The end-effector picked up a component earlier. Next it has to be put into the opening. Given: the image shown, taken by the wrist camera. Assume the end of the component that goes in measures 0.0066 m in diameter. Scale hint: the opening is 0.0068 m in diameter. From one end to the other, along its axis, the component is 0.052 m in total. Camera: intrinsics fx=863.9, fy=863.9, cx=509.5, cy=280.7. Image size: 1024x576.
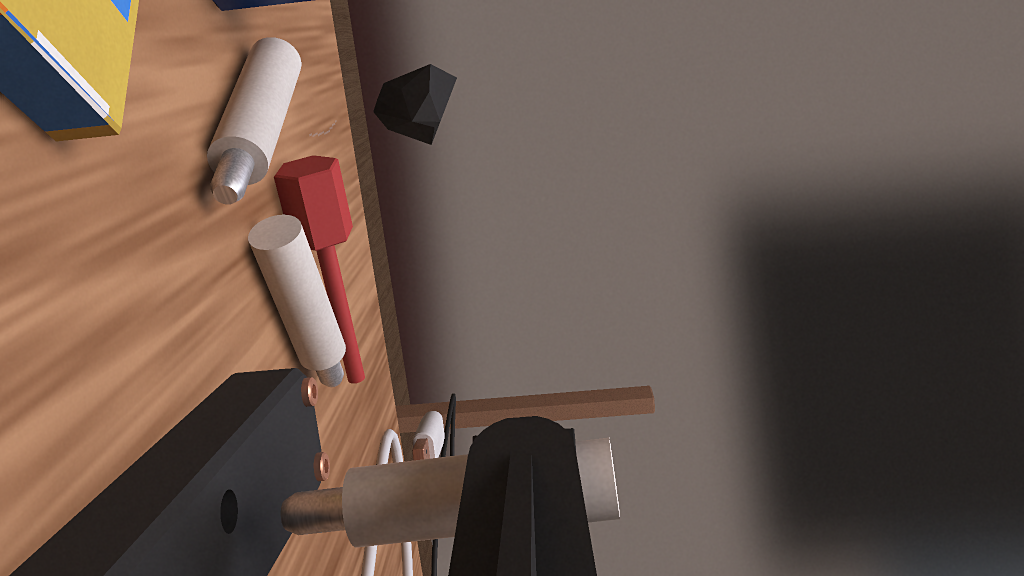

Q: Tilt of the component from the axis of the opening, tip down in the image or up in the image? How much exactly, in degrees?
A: down, 2°

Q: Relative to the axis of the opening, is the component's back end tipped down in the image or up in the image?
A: up

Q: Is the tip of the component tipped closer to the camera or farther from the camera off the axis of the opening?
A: farther

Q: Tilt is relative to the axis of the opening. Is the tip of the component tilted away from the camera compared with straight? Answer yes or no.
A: yes

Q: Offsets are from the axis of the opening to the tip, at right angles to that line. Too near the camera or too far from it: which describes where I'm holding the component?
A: Too far from it.

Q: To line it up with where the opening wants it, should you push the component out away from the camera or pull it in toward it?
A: Pull in
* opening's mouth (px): x=229, y=511
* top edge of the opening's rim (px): x=229, y=489
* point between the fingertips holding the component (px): x=528, y=468
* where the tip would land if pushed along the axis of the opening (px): x=230, y=518
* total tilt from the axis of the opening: 3°
